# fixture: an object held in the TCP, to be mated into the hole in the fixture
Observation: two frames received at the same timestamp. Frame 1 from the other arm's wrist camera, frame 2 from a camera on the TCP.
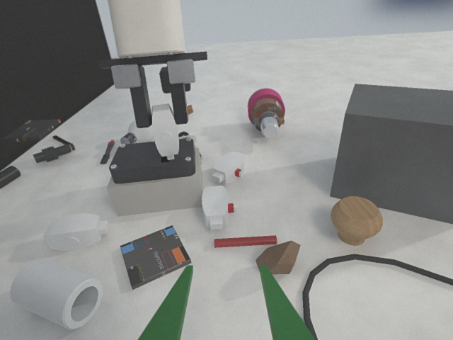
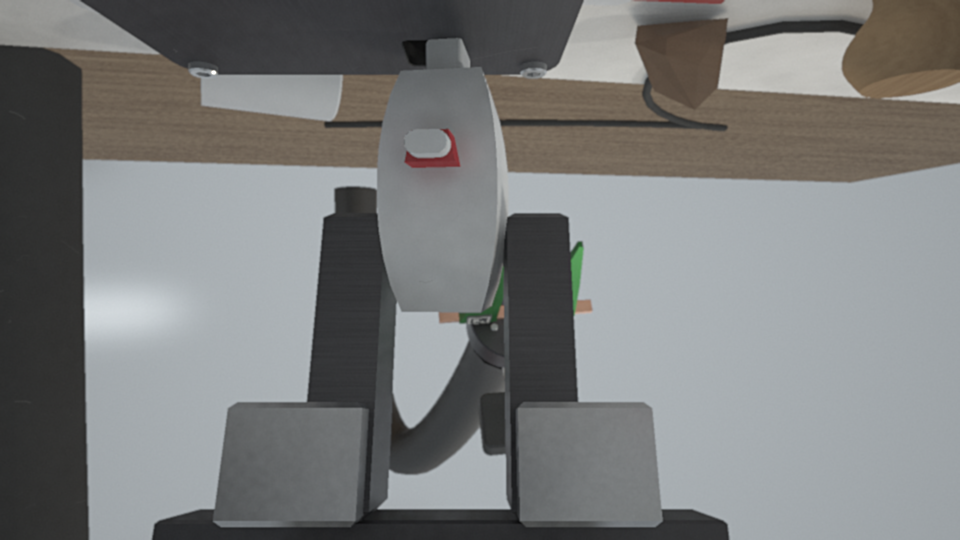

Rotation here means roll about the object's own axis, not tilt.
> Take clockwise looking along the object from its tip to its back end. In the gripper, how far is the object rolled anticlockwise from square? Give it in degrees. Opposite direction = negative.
-7.6
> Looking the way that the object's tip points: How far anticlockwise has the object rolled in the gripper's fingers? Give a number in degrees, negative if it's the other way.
7.6
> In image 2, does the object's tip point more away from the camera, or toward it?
Away
